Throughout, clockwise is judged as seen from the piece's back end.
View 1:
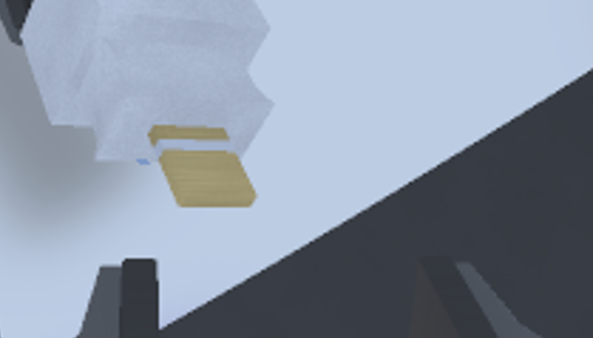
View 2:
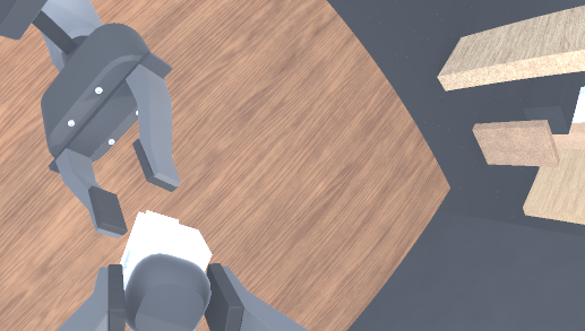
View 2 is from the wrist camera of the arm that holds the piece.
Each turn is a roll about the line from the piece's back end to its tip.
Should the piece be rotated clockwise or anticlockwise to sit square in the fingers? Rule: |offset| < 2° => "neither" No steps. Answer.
Anticlockwise
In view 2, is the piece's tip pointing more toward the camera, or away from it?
Away
